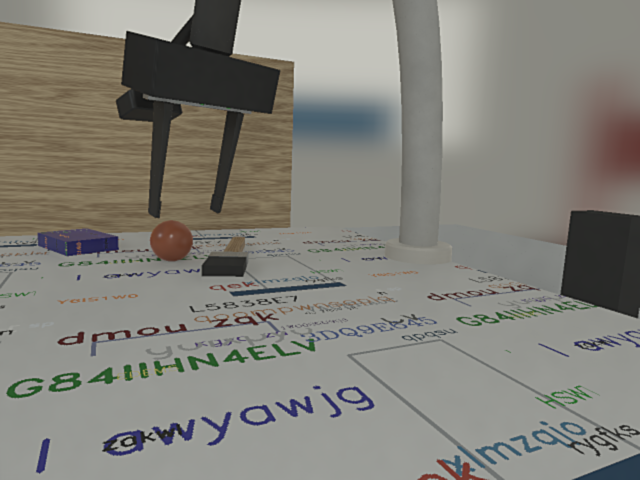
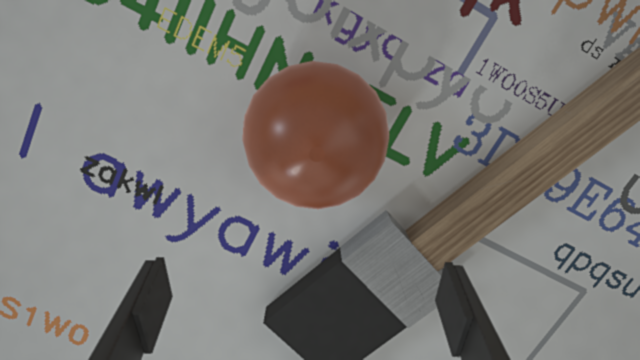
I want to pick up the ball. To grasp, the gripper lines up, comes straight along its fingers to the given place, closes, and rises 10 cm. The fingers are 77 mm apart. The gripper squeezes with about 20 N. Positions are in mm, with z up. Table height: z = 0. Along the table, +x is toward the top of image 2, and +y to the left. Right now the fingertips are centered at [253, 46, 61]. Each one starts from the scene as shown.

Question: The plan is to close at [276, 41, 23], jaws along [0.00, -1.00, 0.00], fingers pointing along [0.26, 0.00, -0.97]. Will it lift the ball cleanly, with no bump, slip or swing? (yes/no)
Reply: yes

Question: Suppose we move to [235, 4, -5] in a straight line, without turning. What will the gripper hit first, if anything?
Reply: The paintbrush

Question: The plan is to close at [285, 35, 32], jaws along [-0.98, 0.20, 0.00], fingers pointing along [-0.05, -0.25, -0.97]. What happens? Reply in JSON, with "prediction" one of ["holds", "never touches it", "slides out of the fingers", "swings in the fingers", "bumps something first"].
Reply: {"prediction": "holds"}

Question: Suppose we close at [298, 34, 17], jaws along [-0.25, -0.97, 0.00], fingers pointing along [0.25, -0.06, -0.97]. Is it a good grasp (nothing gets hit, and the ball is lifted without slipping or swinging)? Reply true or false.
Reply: true

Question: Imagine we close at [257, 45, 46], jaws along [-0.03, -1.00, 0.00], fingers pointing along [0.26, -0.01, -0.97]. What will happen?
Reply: The fingers miss it, and close on air.

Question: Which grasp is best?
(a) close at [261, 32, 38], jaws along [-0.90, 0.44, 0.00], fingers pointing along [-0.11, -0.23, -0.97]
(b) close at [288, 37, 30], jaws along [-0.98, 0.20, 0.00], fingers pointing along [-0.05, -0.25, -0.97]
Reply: (b)

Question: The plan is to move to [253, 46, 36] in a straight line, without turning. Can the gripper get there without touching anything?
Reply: Yes

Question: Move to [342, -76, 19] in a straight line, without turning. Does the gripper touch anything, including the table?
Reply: Yes.

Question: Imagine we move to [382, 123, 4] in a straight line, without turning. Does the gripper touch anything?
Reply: Yes.
